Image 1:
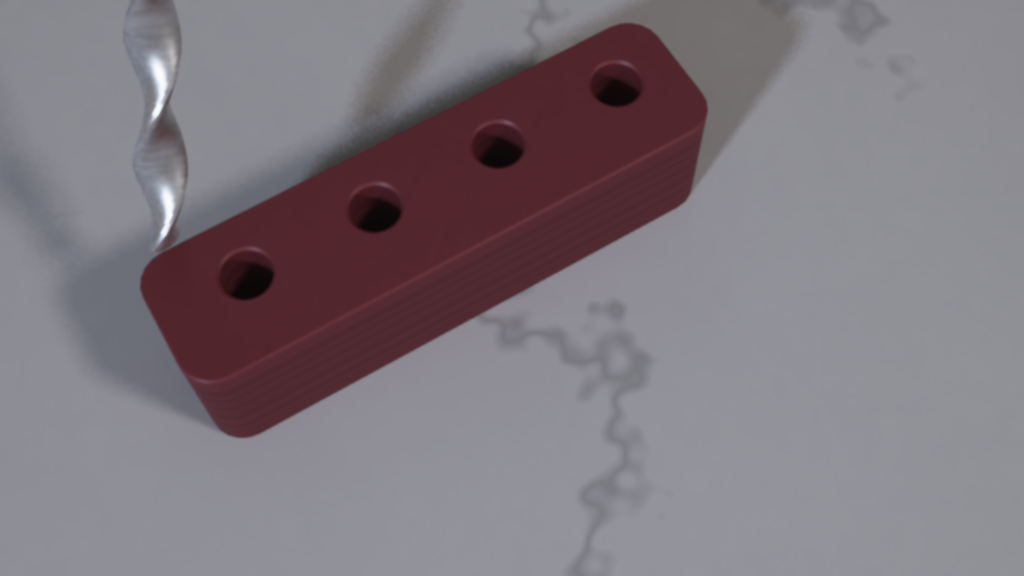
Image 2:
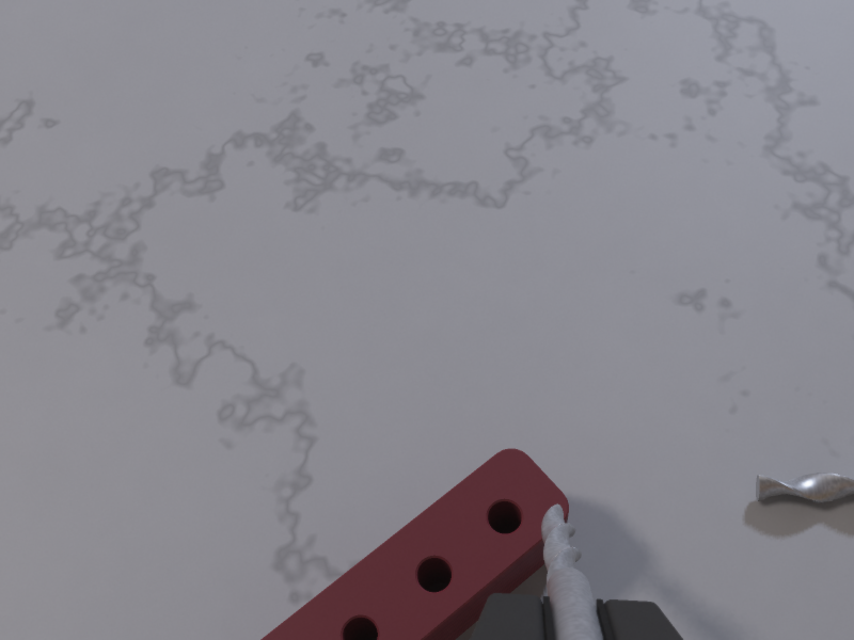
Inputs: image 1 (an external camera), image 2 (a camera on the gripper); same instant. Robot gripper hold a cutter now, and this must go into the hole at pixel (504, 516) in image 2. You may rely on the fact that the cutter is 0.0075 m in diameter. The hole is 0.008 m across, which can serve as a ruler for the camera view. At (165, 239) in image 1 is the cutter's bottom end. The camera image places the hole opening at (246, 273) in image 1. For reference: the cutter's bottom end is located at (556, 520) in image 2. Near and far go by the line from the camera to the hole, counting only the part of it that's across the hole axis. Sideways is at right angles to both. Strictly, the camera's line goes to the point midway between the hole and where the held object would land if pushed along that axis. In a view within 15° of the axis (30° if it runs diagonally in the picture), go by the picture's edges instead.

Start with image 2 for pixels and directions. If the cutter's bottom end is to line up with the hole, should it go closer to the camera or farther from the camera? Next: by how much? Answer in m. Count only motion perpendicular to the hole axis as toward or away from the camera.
farther, 0.001 m

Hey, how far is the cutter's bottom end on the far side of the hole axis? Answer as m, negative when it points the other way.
-0.001

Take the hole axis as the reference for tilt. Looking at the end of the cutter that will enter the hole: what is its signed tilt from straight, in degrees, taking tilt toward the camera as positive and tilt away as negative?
-32°

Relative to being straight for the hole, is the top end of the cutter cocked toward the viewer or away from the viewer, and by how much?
Toward the viewer, 32°

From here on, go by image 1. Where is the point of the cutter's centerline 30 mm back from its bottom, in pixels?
(152, 45)

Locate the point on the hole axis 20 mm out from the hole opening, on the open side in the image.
(216, 206)

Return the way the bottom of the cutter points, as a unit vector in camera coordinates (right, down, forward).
[-0.09, 0.84, 0.54]

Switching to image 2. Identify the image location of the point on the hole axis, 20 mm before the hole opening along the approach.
(503, 486)

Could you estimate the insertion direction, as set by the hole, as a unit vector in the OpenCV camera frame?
[0.08, 0.51, 0.86]

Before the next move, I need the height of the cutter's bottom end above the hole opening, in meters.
0.004 m

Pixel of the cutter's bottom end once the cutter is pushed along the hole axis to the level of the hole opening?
(555, 524)

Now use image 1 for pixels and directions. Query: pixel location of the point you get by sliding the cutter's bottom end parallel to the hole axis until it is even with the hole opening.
(170, 250)
